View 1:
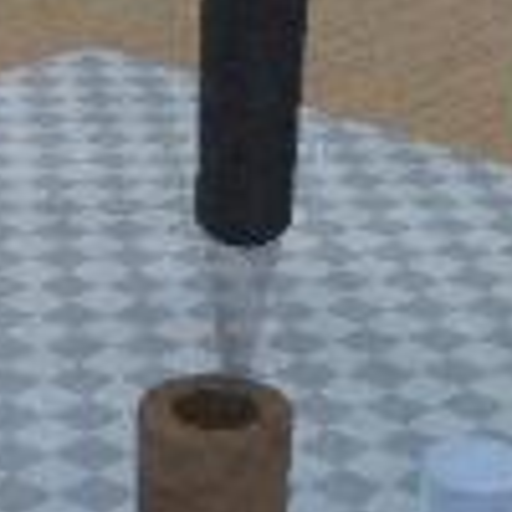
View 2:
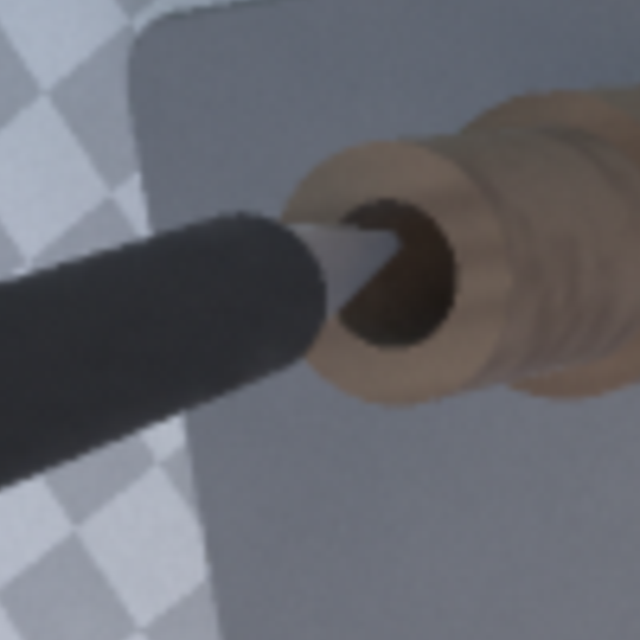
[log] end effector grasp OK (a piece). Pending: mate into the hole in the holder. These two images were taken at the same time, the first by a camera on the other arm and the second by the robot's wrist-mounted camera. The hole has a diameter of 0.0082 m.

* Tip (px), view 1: [233, 405]
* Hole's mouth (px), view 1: [215, 409]
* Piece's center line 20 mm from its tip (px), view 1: [243, 202]
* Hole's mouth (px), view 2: [390, 274]
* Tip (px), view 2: [386, 244]
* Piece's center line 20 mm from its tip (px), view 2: [236, 298]
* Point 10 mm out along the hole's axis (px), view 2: [286, 291]
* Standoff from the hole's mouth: 0.3 mm
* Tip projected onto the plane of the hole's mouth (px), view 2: [389, 243]
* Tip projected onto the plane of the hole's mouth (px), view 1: [233, 407]
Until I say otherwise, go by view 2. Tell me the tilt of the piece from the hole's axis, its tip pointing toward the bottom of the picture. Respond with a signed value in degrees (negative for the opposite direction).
-4
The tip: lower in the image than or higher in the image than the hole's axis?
Higher
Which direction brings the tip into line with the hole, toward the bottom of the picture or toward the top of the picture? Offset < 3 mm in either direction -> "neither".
neither
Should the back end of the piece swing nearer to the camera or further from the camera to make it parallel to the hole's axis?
Further
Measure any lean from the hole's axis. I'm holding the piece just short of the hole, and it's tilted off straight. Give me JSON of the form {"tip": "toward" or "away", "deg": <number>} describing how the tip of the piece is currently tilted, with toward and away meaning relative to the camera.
{"tip": "away", "deg": 10}
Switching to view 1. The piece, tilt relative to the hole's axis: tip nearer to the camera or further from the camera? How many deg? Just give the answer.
11 degrees further
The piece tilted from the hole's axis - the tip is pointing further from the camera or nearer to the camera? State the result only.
Further
